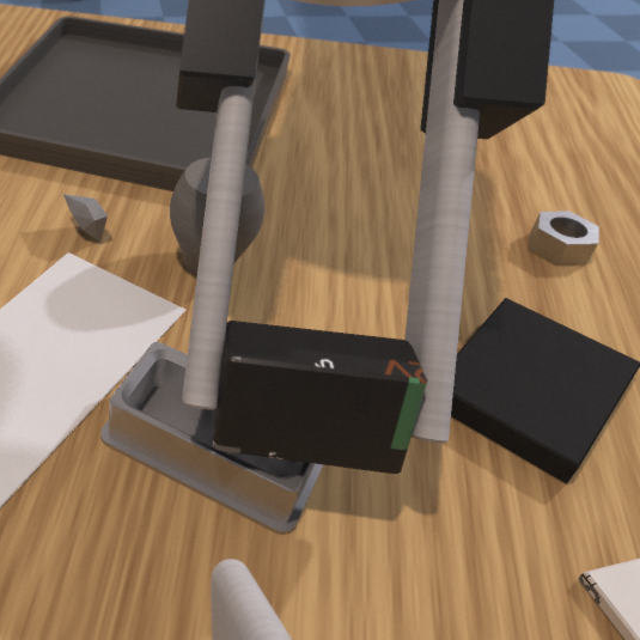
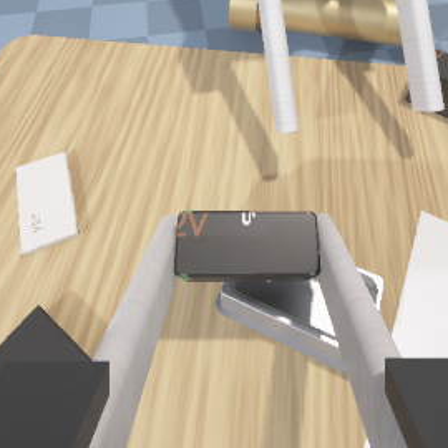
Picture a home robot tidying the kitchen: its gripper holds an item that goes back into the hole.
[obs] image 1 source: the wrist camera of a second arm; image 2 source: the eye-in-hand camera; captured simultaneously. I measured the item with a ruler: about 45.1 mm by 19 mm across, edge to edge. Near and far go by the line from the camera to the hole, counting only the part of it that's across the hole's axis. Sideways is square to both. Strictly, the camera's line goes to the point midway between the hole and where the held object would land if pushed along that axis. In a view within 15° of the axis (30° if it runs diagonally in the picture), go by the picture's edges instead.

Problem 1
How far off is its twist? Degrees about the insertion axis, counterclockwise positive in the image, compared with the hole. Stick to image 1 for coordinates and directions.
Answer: +23
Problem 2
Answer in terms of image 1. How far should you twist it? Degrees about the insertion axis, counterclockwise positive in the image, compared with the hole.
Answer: -23
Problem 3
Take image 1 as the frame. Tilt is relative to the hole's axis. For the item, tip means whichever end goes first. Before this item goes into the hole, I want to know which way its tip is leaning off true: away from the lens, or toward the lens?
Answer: Toward the lens
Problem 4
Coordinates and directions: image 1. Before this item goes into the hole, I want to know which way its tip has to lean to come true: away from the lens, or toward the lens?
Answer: Away from the lens
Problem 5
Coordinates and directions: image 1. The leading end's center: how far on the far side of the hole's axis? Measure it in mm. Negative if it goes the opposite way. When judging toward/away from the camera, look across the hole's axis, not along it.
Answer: -5
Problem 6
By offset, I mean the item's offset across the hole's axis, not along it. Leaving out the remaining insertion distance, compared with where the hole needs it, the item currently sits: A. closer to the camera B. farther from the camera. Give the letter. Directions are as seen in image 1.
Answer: A
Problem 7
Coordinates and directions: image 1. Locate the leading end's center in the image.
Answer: (301, 440)
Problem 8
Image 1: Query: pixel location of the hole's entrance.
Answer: (218, 409)
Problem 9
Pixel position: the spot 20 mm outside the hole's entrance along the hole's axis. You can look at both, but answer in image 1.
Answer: (228, 358)
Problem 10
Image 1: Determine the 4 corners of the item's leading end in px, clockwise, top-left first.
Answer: (215, 409), (383, 430), (397, 474), (215, 450)
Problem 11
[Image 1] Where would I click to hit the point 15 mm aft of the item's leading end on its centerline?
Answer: (311, 391)
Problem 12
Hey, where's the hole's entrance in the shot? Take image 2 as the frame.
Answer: (303, 285)
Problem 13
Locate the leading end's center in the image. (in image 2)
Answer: (245, 252)
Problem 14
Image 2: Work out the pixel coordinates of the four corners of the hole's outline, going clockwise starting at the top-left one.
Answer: (253, 233), (373, 283), (361, 346), (231, 286)
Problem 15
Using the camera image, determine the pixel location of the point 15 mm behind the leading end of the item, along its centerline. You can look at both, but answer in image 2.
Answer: (246, 247)
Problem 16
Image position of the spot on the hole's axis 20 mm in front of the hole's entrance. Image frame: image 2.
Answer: (309, 263)
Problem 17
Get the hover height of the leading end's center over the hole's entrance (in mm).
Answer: 4
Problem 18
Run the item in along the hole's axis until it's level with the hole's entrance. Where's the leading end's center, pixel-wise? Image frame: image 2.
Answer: (245, 256)
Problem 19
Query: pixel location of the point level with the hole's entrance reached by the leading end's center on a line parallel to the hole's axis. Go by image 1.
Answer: (298, 449)
